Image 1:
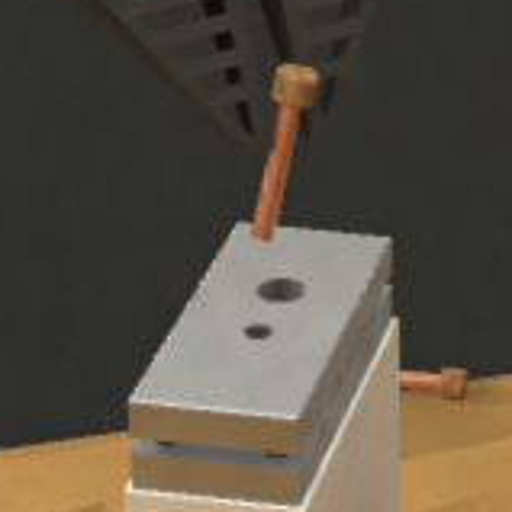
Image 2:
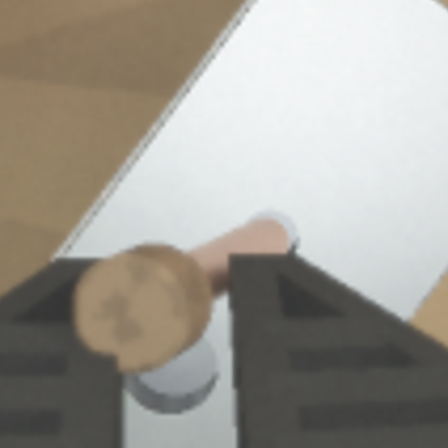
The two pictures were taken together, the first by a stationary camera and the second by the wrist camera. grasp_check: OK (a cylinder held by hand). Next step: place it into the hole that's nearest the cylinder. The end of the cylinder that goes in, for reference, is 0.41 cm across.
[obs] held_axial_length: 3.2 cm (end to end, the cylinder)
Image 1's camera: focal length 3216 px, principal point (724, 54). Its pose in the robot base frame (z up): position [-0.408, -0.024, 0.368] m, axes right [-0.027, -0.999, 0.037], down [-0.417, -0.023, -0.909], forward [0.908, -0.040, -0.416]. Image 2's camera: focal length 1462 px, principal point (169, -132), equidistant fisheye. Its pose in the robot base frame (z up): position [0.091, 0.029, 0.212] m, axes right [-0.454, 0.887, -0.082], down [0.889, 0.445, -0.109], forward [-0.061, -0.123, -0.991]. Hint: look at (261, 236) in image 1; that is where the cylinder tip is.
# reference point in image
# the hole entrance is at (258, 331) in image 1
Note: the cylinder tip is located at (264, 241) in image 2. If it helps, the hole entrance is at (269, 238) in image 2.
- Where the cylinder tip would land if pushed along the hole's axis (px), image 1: (264, 338)
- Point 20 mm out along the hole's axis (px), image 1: (255, 236)
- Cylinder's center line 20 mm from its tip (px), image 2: (190, 282)
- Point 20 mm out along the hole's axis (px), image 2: (266, 272)
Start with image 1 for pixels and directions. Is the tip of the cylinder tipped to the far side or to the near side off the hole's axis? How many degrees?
5° to the near side
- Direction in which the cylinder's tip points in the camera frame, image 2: [0.32, 0.10, 0.94]
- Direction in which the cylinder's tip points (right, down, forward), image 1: [-0.24, 0.92, 0.30]
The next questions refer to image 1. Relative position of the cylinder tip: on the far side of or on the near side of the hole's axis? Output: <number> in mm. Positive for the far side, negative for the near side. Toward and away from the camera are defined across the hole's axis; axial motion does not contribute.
-2.6
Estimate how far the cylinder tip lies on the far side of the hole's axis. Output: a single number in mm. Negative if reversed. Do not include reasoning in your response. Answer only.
-2.6
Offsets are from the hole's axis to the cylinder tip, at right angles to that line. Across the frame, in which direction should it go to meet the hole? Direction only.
left
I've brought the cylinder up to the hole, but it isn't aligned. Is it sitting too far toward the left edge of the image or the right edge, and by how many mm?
The right edge, 1.1 mm
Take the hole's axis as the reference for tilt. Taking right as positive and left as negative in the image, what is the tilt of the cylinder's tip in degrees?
-13°
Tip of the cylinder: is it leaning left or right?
Left.
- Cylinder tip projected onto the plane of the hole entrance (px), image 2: (268, 209)
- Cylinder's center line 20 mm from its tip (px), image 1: (284, 135)
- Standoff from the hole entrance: 21.3 mm
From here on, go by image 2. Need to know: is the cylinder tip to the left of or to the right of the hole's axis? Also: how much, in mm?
0.1 mm left
